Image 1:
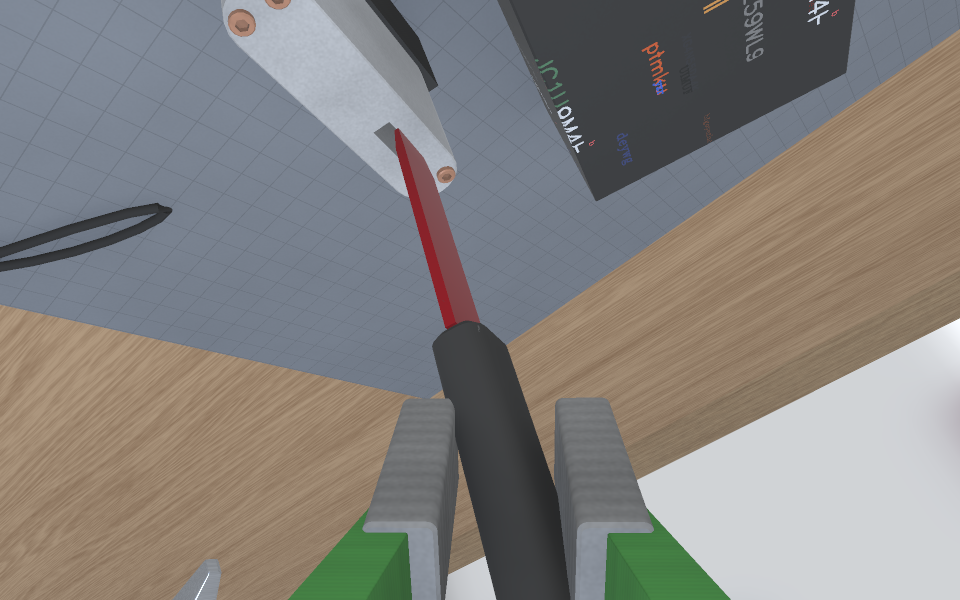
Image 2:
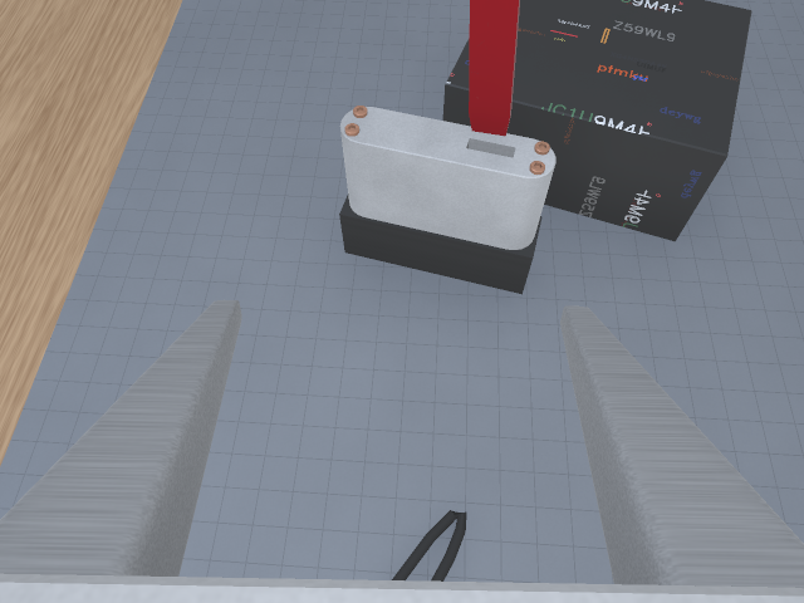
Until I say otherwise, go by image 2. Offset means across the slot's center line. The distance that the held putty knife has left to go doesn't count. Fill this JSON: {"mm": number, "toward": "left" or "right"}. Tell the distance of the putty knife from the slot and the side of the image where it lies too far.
{"mm": 1, "toward": "left"}
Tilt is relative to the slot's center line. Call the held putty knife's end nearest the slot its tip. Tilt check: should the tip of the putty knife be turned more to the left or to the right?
left
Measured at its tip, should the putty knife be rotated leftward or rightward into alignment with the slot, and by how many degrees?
Leftward, 5°
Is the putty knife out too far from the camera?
Yes
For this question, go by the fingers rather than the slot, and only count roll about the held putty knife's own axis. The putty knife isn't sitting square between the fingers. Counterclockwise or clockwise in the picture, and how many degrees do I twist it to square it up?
Clockwise, 26°
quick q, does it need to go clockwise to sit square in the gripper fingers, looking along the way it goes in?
yes
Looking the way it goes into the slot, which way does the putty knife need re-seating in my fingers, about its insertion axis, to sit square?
Clockwise
